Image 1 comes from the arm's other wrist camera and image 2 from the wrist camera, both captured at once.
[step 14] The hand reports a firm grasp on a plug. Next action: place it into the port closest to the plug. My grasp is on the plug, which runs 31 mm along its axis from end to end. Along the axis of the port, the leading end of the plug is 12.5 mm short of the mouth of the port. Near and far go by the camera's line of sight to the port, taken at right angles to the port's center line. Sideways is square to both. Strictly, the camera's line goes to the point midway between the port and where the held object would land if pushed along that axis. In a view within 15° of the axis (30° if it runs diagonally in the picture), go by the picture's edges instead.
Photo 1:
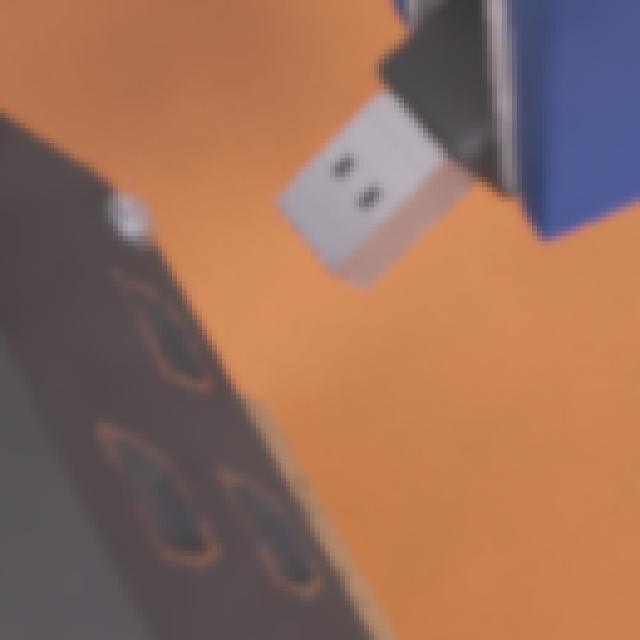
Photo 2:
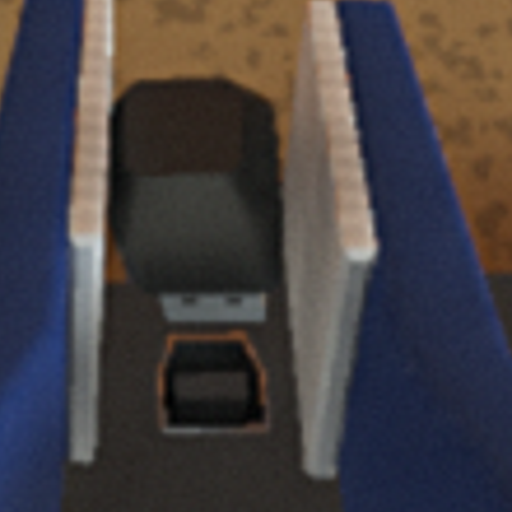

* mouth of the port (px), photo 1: (167, 336)
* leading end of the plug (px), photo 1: (325, 251)
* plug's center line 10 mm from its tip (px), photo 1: (421, 156)
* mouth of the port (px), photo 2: (211, 382)
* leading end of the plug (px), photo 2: (216, 279)
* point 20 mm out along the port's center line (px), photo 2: (230, 287)
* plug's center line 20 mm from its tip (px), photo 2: (196, 188)
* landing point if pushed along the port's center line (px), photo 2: (206, 338)
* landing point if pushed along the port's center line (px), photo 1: (191, 347)

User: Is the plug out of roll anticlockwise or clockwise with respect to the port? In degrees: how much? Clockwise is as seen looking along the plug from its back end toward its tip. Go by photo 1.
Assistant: 4.6° clockwise

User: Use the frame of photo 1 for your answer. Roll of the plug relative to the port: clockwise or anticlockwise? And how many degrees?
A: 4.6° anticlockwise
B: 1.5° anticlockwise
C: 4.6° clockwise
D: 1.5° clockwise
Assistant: C

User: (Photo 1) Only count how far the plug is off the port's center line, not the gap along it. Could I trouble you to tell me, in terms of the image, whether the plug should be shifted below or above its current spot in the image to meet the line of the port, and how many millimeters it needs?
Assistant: Above, 1.7 mm

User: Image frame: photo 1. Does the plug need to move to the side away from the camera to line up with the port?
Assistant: No

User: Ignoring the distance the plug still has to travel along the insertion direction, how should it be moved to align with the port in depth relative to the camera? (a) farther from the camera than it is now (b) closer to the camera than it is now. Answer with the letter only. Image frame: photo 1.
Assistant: b

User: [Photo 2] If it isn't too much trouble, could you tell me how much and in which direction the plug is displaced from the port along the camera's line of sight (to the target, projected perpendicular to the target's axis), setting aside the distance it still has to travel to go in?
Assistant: 3.8 mm away from the camera
